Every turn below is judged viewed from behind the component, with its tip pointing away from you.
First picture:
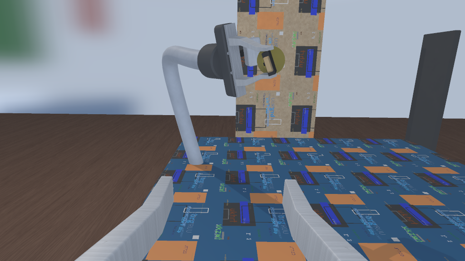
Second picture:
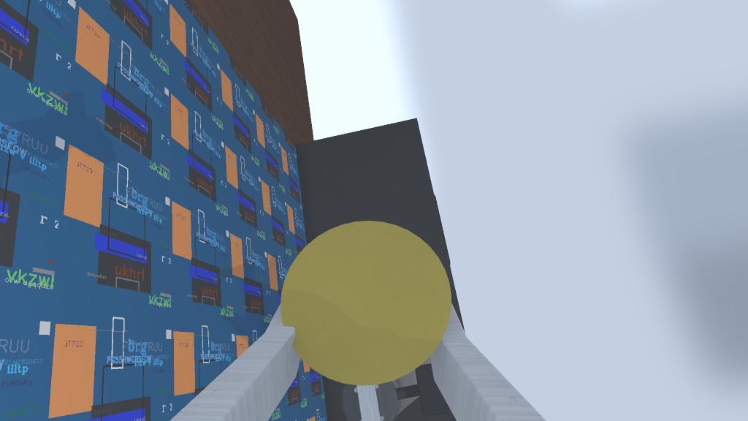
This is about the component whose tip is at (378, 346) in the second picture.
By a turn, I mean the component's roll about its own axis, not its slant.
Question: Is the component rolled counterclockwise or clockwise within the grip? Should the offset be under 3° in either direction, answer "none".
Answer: Clockwise
